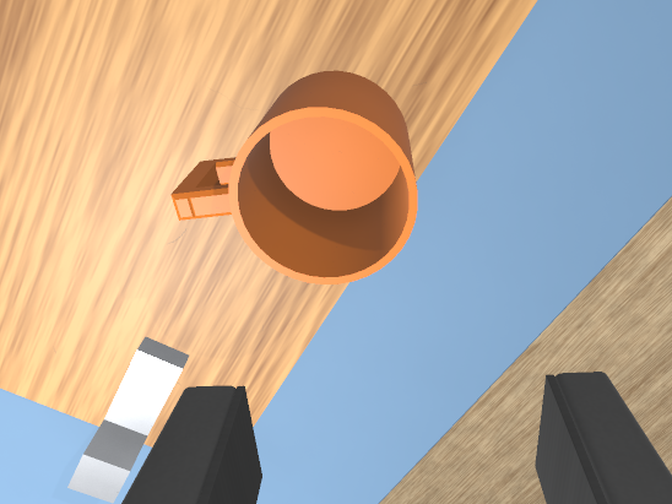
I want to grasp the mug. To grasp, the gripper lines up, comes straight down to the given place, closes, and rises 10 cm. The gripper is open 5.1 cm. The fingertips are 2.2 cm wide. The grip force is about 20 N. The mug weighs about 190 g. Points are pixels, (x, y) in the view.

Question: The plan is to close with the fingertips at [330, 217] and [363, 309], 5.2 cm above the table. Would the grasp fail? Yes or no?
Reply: No
